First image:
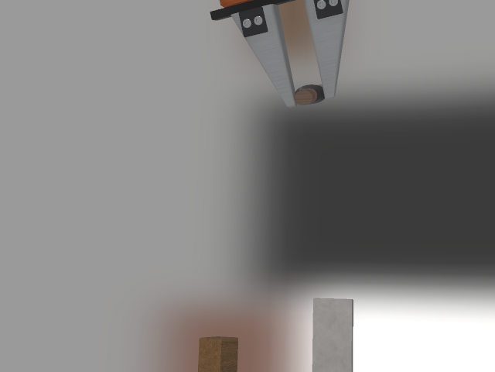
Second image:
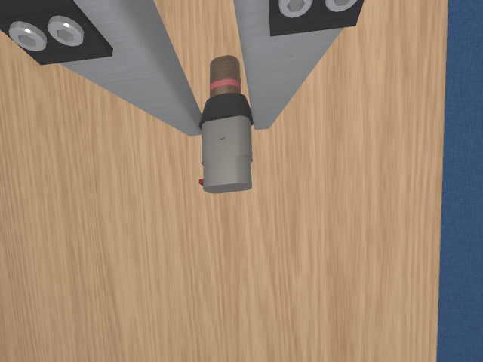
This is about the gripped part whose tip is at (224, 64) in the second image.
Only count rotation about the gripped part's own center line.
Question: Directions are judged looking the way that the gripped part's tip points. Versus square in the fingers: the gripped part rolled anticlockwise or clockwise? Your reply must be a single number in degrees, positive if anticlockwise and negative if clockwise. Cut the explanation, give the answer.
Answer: 9
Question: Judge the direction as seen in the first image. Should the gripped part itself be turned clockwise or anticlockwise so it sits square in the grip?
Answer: anticlockwise
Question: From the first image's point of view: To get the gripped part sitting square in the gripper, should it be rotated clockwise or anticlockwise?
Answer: anticlockwise
